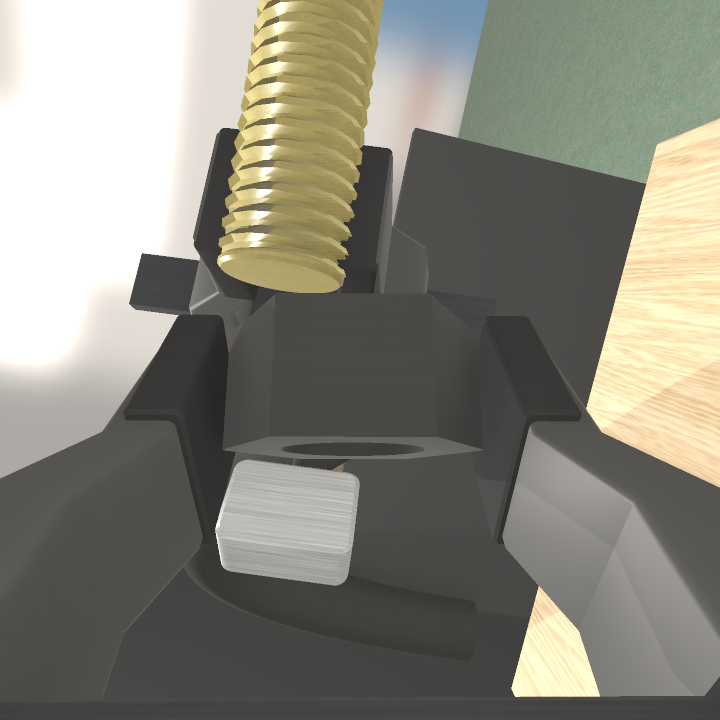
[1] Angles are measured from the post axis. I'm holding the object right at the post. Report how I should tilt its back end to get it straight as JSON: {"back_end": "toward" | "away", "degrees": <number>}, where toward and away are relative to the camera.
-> {"back_end": "away", "degrees": 9}
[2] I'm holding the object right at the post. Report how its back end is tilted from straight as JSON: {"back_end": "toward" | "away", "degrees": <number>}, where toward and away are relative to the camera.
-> {"back_end": "toward", "degrees": 9}
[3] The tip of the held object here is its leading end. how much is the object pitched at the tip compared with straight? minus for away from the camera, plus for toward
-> -9°
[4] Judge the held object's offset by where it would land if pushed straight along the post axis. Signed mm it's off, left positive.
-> -14 mm
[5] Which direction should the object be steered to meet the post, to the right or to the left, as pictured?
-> It should be steered to the left.
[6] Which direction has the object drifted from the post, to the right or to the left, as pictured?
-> It has drifted to the right.
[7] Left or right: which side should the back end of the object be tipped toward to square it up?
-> Left
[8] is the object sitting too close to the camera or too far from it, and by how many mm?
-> too close to the camera, 4 mm
